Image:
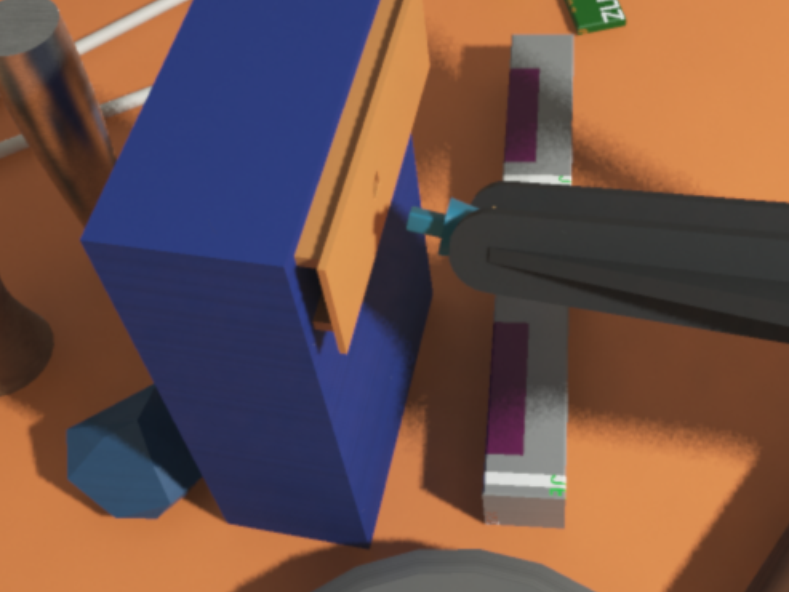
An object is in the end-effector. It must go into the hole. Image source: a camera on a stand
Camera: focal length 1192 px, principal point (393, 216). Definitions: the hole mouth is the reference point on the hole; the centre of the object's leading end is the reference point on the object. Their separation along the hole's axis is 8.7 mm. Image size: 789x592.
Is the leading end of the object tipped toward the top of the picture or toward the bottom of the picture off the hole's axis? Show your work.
Leading end at (409, 218)
10 mm back along its center line: (457, 229)
If it were straight, that would be at (457, 223)
The difference has a component of 5.7 px toward the bottom of the picture
At about 4.96 px/mm, that's 5.7 / 4.96 = 1.1 mm
Its back end leans asin(1.1 / 10) = 6° that way, so its leading end points toward the top of the picture
Answer: up
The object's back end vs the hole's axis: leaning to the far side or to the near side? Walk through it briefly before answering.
If it were straight, the object would be seen about 78° from end-on
It's seen about 87° from end-on
Its back end leans 87 - 78 = 9° to the far side, so its leading end points to the near side
Answer: far side
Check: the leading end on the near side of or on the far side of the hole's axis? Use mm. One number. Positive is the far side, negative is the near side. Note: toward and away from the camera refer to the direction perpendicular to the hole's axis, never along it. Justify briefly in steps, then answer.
Leading end at (409, 218), hole at (376, 185)
Gap along the axis ≈ 8.7 mm
Pushed straight in, it lands at (367, 213)
Its miss has a component of 5.1 px to the near side
Scale that way ≈ 1.14 px/mm
Offset = 5.1 / 1.14 = 4.5 mm
Answer: -4.5
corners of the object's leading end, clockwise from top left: (412, 204), (408, 223), (405, 231), (409, 212)
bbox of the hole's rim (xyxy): [372, 168, 380, 201]
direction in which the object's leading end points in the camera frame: [-0.97, -0.23, 0.07]
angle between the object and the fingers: 10°
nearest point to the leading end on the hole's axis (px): (416, 189)
